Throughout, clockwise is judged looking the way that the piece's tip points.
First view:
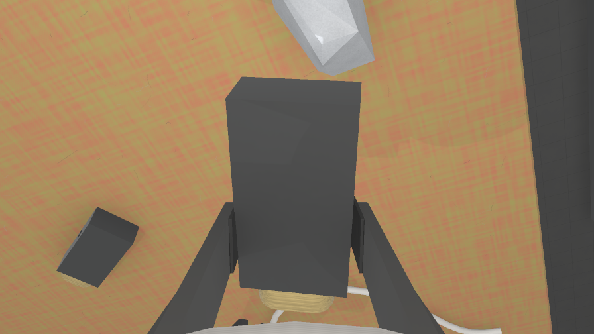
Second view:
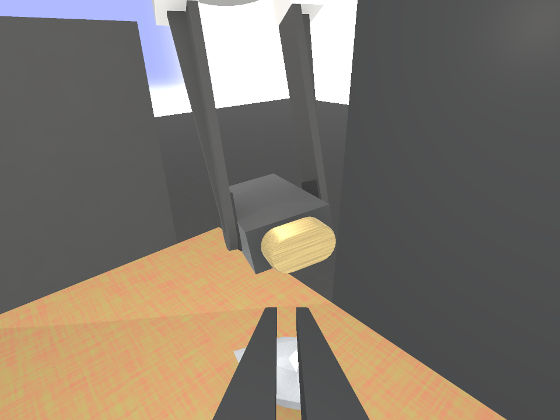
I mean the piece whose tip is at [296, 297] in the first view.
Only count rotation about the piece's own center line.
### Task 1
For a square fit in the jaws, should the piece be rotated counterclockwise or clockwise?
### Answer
counterclockwise
